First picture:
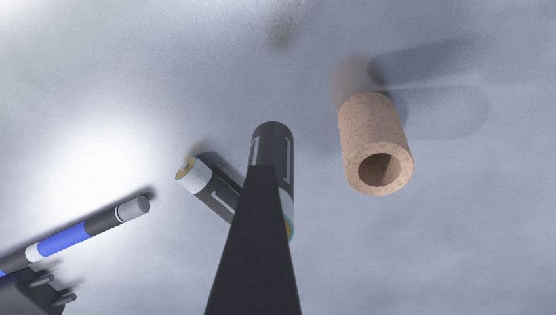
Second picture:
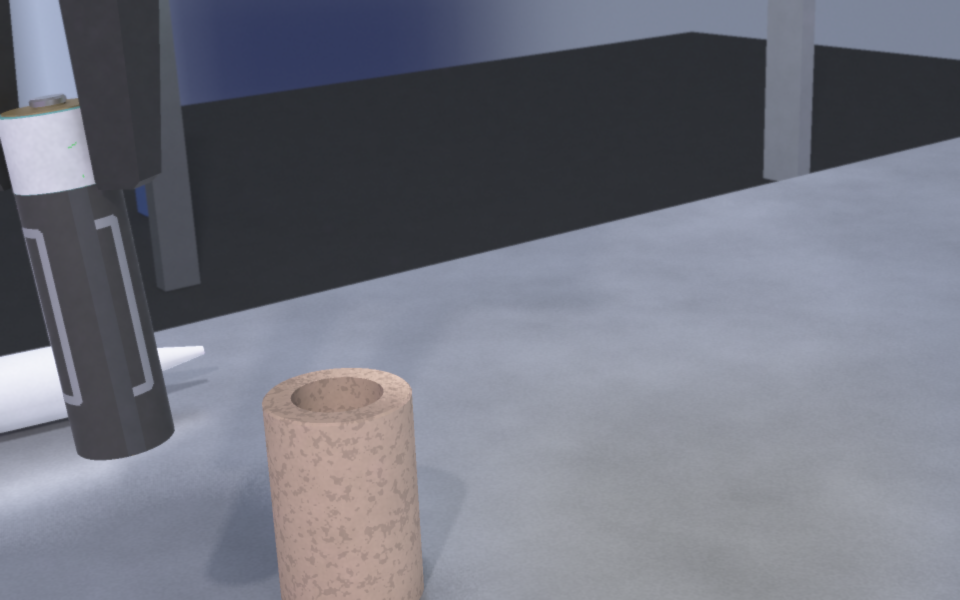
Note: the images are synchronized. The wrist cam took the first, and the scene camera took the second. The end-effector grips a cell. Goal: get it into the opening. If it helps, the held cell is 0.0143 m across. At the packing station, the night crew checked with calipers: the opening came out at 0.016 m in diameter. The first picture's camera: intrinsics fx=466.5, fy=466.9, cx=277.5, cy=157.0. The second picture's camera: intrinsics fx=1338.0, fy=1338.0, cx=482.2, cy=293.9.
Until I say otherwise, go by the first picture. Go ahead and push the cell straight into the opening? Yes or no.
No. Tilt the cell's tail end 6 degrees away from the viewer, pivoting on its tip. Shift the cell 37 mm to the right and 23 mm away from the viewer. Then slide it straight in.
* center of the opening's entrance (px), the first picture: (379, 170)
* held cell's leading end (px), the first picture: (272, 139)
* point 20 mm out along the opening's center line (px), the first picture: (387, 205)
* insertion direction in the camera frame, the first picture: [0.04, -0.58, 0.81]
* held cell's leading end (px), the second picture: (126, 442)
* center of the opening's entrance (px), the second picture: (337, 394)
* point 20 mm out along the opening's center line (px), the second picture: (328, 284)
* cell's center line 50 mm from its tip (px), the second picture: (49, 106)
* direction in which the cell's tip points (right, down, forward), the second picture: [0.14, 0.95, 0.27]
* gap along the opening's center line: 7 mm
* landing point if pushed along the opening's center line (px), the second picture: (132, 487)
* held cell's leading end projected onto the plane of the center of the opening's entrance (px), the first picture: (273, 128)

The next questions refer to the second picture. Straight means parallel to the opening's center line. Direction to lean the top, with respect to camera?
Toward the camera.

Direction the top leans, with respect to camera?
Away from the camera.
